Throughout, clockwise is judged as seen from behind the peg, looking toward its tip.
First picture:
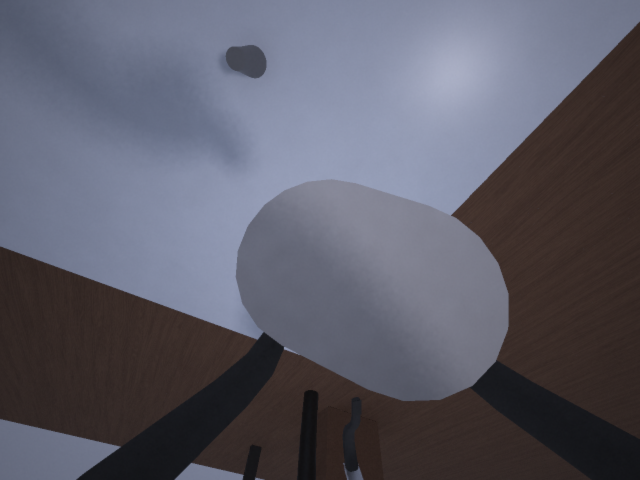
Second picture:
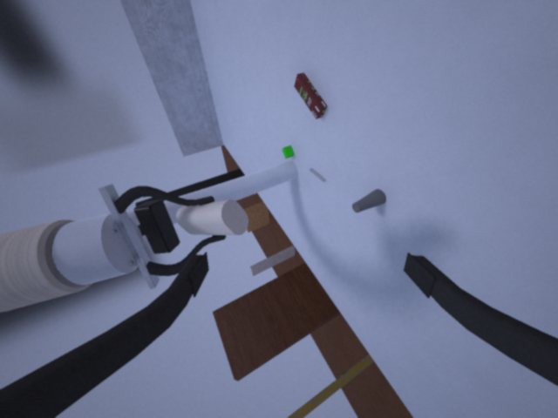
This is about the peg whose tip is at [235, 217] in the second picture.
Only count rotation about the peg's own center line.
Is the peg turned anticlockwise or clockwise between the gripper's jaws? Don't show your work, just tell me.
clockwise

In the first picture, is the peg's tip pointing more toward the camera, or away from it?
away
